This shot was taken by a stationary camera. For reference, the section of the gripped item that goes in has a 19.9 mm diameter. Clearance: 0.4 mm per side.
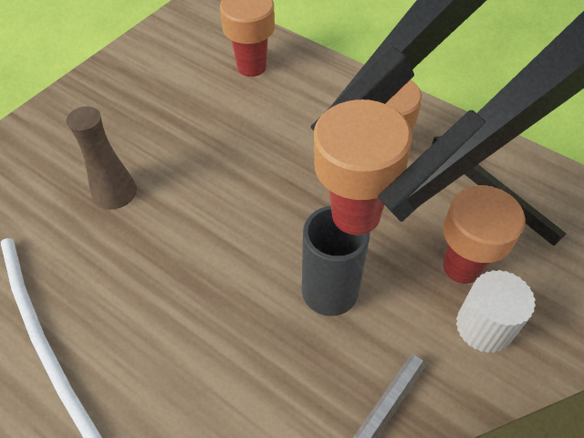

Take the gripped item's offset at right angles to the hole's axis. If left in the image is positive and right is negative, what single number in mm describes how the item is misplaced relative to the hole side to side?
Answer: -6.2 mm

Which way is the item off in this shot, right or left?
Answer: It's off to the right.

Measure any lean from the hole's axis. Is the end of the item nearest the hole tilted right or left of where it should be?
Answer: right
